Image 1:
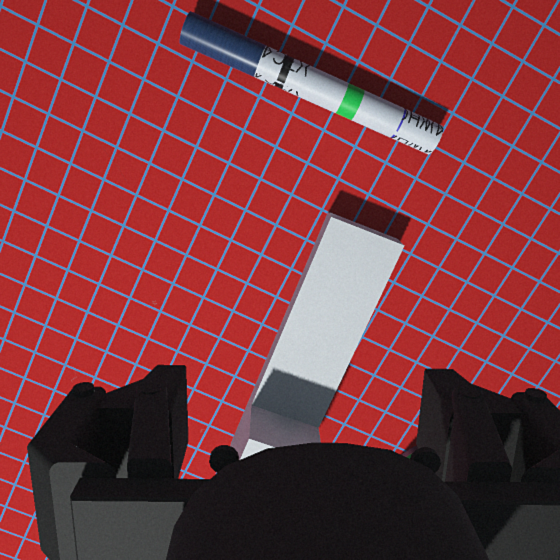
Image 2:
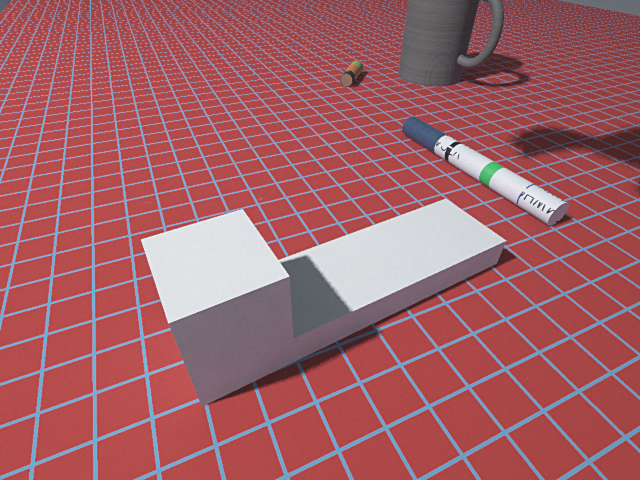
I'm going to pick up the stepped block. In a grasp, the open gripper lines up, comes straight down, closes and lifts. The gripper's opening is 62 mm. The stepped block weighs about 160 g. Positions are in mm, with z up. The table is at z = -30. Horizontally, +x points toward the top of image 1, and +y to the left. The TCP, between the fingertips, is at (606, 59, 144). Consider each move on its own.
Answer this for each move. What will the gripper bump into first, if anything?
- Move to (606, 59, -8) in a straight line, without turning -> Nothing
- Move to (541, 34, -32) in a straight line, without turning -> The stepped block
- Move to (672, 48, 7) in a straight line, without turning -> Nothing
